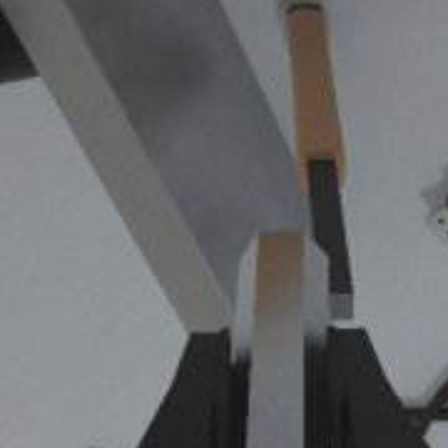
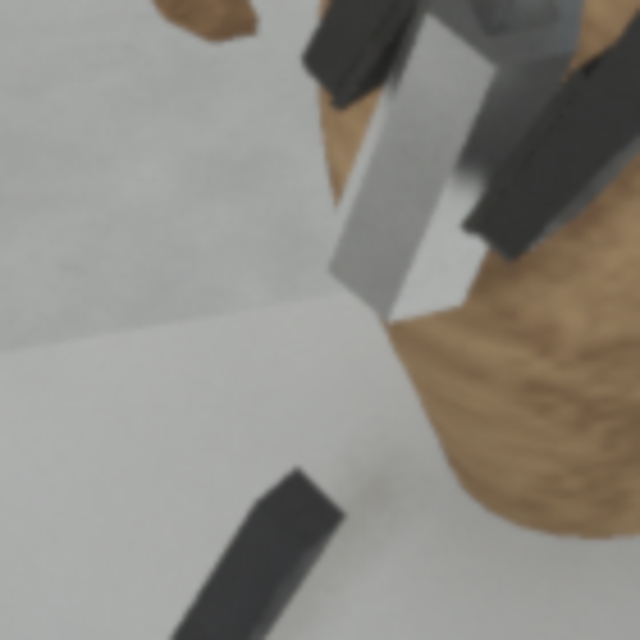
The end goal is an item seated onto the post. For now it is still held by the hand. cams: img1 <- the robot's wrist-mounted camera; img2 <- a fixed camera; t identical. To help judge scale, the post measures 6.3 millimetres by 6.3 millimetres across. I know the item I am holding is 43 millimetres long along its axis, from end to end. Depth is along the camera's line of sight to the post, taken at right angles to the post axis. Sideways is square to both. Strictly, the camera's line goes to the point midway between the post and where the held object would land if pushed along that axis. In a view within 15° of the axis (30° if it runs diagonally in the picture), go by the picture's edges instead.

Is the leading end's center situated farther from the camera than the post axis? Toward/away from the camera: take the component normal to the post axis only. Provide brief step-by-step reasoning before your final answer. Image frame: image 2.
Image 2: leading end at (399, 255), post at (300, 509)
Image 1: leading end at (283, 257), post at (336, 307)
Let g be the gap along the axis, d the offset away from image 2's camera, and s the offset to the right in image 2
s ≈ -4.6 mm
In image 2 it looks 23.6 mm out along the axis: 0.59 g + 0.81 d + 0.01 s = 23.6
In image 1 it looks -8.9 mm out along the axis: 0.63 g - 0.77 d - 0.11 s = -8.9
Solving: g = 11.0 mm, d = 21.2 mm
Answer: Yes

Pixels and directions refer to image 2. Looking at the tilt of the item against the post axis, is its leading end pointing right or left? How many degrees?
Right, 5°

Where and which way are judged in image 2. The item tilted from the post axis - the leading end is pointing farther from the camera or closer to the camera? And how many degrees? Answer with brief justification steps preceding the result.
If it were straight, the item would be seen about 40° from end-on
It's seen about 32° from end-on
Its back end leans 40 - 32 = 8° closer to the camera, so its leading end points farther from the camera
Answer: Farther, 8°

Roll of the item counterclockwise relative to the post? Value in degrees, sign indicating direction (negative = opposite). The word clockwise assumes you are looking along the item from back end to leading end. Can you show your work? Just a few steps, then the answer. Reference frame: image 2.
Across its leading end, its midline runs from (330, 271) to (467, 239)
Matched to the post, that would run from (349, 299) to (448, 212)
So it's rolled about 27° clockwise
Answer: -27
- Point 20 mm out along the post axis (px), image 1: (344, 381)
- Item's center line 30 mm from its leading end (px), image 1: (280, 409)
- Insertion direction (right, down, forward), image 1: [-0.06, -0.63, 0.78]
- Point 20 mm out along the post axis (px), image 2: (376, 390)
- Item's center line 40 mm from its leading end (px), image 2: (500, 14)
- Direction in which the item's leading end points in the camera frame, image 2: [-0.19, 0.57, 0.80]
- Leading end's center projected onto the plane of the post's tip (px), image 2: (358, 321)
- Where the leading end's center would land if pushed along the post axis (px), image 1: (282, 220)
